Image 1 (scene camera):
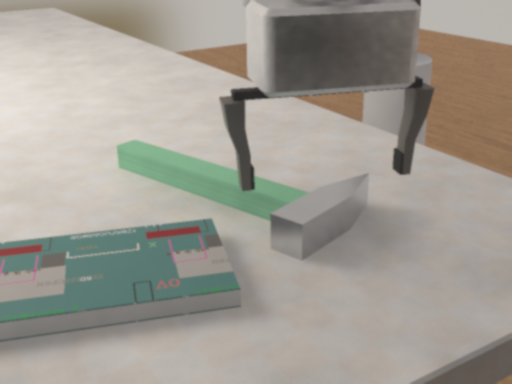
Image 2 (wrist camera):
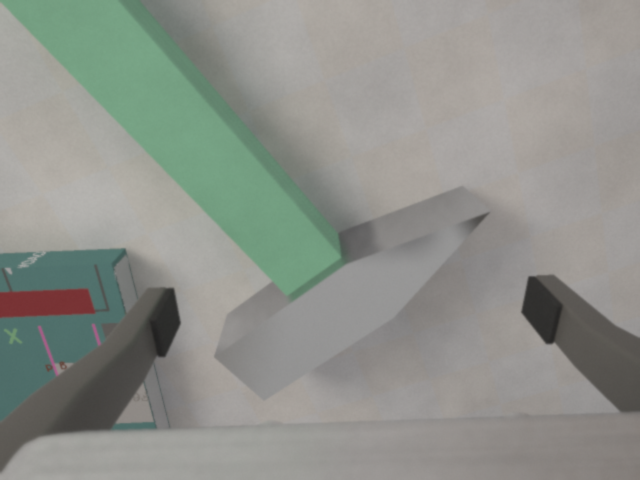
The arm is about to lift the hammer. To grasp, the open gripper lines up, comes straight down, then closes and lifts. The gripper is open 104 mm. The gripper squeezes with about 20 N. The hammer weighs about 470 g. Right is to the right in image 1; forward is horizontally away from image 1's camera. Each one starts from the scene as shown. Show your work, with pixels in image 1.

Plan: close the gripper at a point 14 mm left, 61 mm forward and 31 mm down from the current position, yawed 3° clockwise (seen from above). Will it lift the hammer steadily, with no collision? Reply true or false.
Open fingertips: [235, 191] and [362, 181]
Their height above the table: 4 mm
Way in: a finger hits the hammer at [231, 170].
Answer: false

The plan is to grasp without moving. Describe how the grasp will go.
Open fingertips: [252, 186] and [395, 172]
Their height above the table: 35 mm
Way in: clear.
Between the pads: nothing. They close 9 mm short of it.
Answer: The fingers miss it, and close on air.
